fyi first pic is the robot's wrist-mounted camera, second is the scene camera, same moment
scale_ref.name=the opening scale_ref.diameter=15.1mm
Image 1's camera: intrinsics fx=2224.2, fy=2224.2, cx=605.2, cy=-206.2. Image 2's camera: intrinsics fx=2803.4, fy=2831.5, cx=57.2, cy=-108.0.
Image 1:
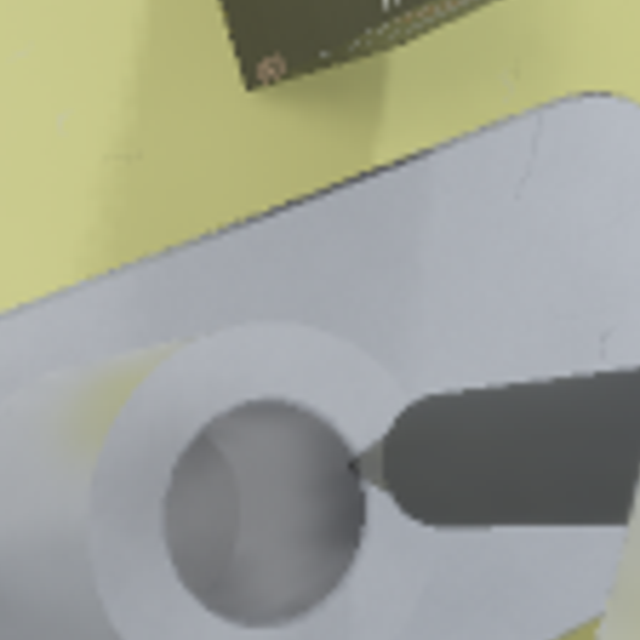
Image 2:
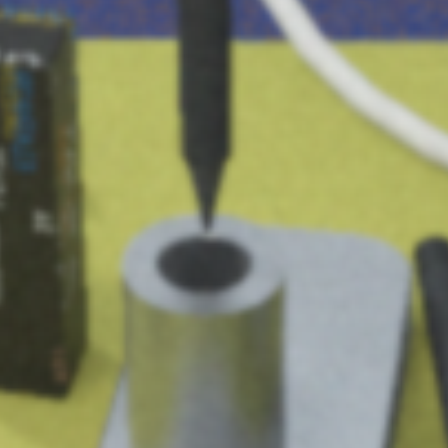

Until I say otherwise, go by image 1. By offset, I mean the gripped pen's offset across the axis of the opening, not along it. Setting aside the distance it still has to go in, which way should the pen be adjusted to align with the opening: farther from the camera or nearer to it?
Nearer

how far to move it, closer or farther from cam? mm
closer, 6 mm

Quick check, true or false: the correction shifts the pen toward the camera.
True

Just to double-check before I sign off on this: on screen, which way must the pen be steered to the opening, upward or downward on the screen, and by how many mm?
Downward, 3 mm

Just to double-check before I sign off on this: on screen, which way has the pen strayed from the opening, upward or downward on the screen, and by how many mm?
Upward, 3 mm

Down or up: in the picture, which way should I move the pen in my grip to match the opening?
down
